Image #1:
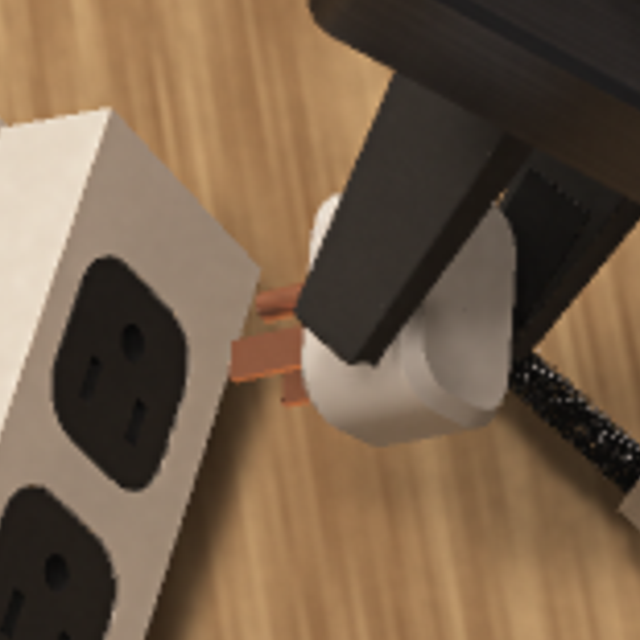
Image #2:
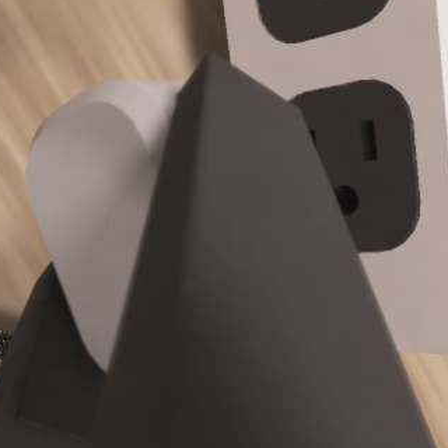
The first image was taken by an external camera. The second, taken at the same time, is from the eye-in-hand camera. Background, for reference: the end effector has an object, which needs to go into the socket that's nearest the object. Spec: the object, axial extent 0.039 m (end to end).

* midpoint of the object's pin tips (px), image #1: (260, 343)
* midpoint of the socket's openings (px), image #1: (122, 374)
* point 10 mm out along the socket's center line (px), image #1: (173, 367)
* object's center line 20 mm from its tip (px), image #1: (365, 320)
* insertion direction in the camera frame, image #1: [-0.76, 0.03, 0.65]
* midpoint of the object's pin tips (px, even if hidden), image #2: (270, 200)
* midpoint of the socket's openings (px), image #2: (341, 170)
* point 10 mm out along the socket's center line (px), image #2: (316, 175)
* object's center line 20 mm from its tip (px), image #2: (202, 219)
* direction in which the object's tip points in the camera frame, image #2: [0.55, -0.21, 0.81]
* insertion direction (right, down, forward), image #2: [0.62, -0.18, 0.76]
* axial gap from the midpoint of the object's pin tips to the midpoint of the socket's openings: 25.4 mm
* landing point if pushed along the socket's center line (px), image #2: (340, 185)
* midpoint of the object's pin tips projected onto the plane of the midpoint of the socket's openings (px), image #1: (128, 360)
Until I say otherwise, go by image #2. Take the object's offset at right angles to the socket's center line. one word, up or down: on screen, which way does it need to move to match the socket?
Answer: up
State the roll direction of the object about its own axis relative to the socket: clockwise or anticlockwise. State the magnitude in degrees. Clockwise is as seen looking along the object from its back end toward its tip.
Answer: 15° anticlockwise
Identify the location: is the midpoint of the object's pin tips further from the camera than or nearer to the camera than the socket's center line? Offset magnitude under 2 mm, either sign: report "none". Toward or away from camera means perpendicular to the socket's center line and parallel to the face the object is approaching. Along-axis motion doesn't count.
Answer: none
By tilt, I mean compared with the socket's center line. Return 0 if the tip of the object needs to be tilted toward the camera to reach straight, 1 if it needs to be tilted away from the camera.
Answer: 0
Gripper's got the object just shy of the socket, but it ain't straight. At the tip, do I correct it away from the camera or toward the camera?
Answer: Toward
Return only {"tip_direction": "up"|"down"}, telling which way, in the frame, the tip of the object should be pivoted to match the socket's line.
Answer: {"tip_direction": "down"}
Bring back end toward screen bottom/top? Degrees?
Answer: Toward screen top, 2°
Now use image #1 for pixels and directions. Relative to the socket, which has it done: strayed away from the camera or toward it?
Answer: away
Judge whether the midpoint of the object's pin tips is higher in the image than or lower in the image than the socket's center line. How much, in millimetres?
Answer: 2.0 mm higher
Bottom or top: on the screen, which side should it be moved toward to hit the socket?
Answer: bottom
